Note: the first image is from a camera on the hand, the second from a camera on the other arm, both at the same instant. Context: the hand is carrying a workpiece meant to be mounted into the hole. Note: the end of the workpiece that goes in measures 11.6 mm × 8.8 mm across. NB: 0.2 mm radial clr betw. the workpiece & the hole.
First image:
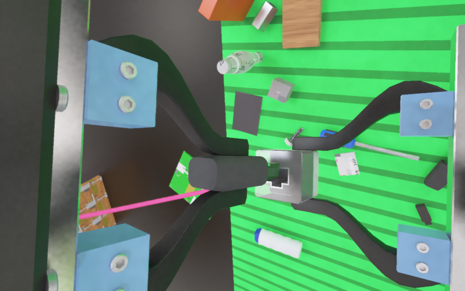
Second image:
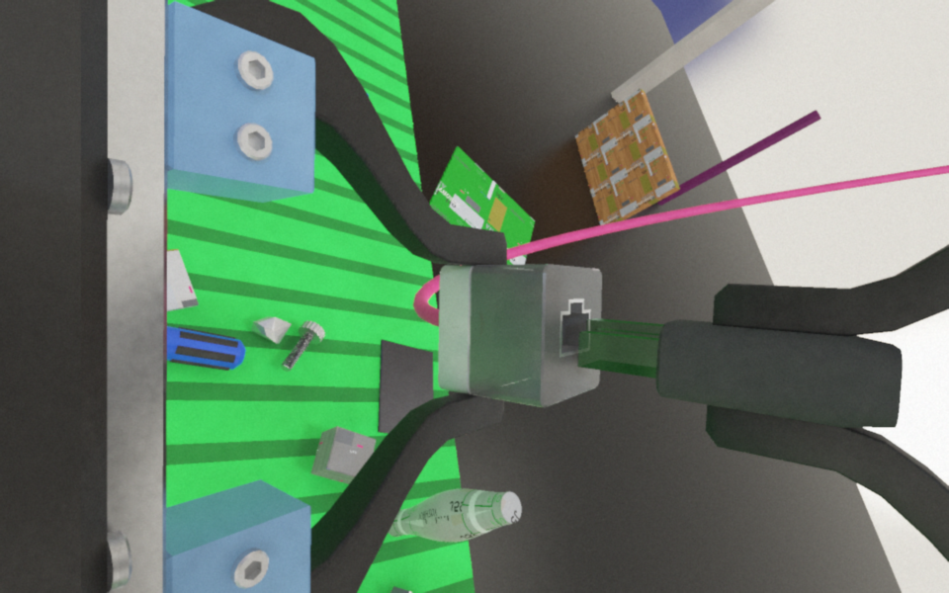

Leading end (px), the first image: (269,168)
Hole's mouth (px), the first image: (276,175)
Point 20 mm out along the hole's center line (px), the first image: (255,179)
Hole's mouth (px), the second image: (575,332)
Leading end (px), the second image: (589,346)
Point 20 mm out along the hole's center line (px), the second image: (684,340)
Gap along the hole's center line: 1.3 mm
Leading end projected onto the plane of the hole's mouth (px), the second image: (583,345)
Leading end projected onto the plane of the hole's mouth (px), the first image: (270,168)
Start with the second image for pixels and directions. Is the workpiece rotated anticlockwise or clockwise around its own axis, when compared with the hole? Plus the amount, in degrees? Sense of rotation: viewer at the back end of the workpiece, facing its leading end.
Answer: 0.0 degrees
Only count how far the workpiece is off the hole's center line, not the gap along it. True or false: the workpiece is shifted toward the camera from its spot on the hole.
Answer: False
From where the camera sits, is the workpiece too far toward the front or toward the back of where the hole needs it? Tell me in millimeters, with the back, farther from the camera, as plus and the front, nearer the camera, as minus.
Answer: +3.9 mm
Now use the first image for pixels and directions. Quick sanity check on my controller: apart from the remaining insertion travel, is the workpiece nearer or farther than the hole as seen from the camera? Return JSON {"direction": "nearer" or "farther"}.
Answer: {"direction": "farther"}
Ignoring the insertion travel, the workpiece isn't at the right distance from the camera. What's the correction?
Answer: Bring it closer to the camera.
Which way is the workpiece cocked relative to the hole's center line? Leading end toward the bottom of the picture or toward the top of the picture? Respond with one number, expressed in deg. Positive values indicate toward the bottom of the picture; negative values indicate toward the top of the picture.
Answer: 2.4
